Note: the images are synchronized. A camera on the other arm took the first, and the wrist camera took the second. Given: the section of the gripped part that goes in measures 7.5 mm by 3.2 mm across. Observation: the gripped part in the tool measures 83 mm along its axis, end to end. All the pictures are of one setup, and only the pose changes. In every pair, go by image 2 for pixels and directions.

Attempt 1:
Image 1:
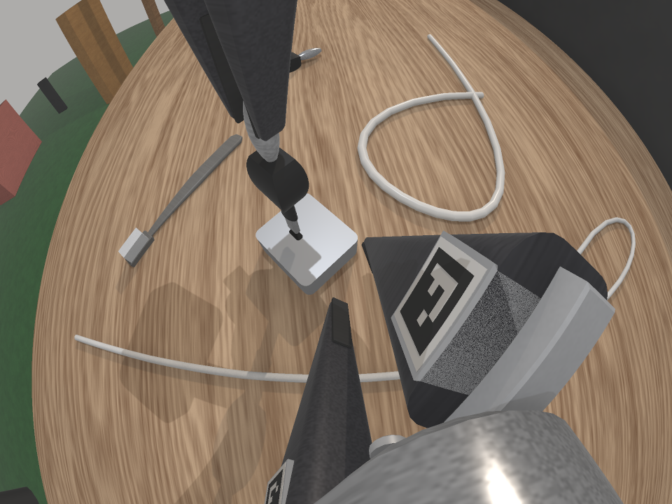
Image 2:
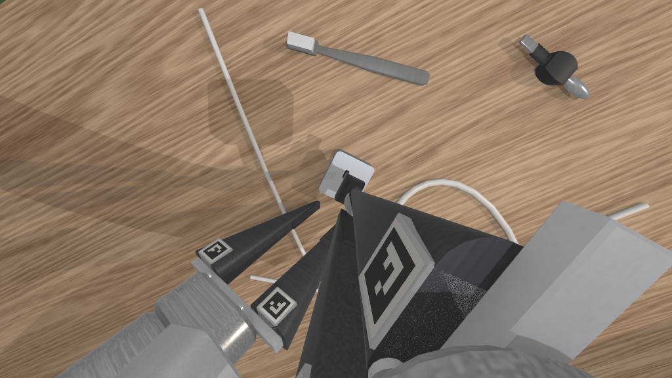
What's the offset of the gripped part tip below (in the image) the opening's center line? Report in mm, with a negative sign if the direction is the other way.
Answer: 0.0

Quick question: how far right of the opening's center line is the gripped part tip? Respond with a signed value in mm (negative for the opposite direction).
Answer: 0.0

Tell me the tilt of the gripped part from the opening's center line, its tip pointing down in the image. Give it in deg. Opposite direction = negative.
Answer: 0

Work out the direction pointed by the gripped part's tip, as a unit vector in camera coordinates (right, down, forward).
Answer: [-0.02, -0.29, 0.96]

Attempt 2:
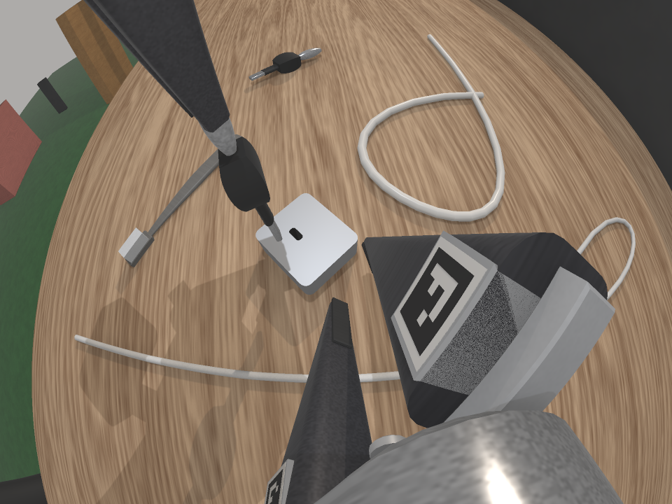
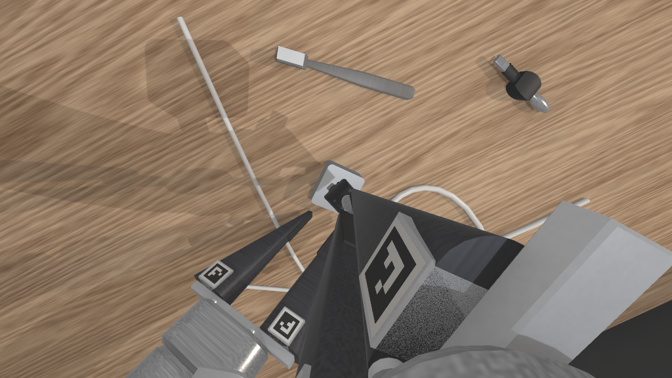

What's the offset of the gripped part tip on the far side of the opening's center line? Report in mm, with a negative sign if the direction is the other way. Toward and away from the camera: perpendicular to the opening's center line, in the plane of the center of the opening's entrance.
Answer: -6.7

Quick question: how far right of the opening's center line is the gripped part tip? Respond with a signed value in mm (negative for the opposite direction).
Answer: -6.7

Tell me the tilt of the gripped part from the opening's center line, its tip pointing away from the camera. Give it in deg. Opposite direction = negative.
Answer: 9

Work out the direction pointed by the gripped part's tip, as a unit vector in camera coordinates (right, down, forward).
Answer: [-0.22, -0.16, 0.96]

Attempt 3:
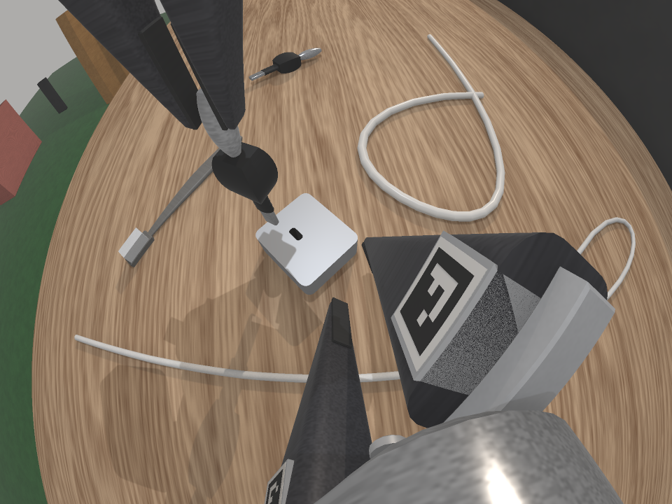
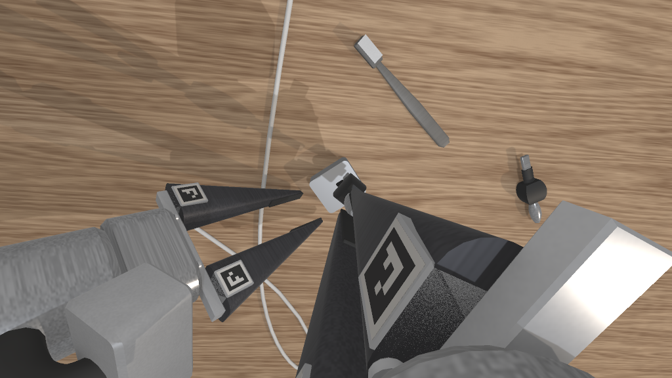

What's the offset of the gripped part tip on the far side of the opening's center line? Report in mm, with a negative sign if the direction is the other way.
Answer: -8.8

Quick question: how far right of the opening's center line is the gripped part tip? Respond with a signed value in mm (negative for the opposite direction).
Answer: 7.0

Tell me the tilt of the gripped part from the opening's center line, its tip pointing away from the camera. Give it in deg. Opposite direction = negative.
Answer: 3

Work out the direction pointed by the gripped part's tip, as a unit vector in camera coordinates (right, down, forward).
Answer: [-0.02, -0.29, 0.96]
